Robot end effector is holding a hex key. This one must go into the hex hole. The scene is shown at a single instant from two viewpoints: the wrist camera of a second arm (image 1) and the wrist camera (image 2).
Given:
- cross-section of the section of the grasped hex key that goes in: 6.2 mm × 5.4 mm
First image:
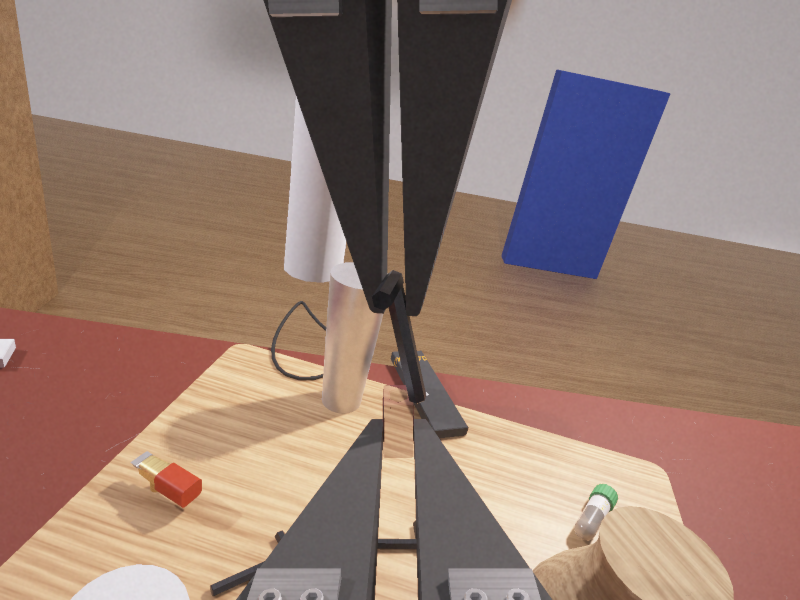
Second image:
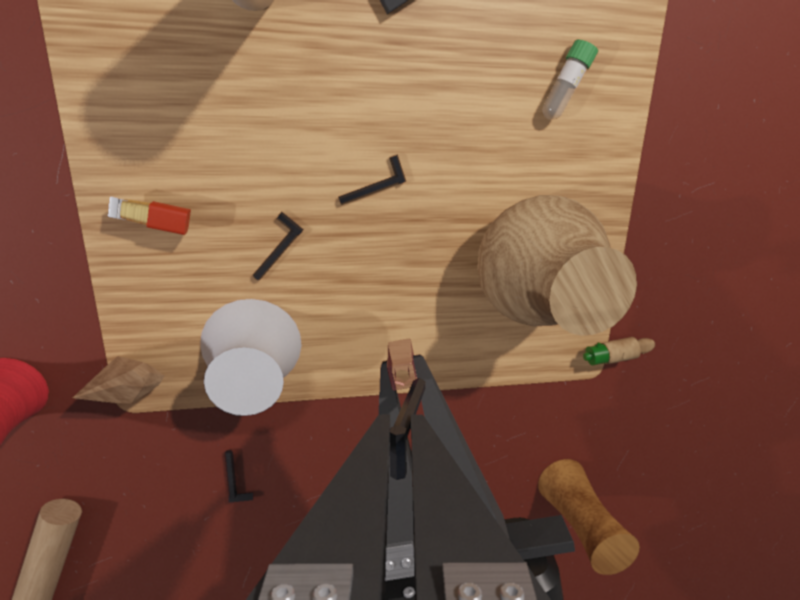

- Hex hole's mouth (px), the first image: (398, 394)
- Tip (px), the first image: (418, 399)
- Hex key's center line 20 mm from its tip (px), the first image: (406, 347)
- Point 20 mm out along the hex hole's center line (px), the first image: (398, 346)
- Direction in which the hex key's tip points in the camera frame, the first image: [0.19, 0.91, 0.36]
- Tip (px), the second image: (419, 383)
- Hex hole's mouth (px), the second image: (402, 377)
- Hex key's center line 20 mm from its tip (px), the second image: (410, 406)
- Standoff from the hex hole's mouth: 1 mm
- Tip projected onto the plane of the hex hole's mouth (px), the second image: (419, 382)
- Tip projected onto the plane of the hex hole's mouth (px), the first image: (418, 402)
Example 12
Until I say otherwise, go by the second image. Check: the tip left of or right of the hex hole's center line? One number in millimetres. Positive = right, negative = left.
7
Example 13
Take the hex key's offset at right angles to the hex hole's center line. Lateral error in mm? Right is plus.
7 mm
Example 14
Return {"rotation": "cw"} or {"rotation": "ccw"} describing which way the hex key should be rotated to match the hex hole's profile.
{"rotation": "ccw"}
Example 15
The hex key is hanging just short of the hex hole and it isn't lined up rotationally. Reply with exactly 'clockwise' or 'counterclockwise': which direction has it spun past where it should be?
clockwise
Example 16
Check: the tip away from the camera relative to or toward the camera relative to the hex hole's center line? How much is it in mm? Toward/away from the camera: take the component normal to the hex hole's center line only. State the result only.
Away, 3 mm
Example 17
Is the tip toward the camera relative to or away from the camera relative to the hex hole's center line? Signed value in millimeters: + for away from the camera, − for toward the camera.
3
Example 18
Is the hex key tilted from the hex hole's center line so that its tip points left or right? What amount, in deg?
Right, 12°
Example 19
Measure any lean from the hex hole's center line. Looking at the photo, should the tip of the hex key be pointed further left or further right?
It should be pointed further left.
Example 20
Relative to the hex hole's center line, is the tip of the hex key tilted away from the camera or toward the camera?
Away
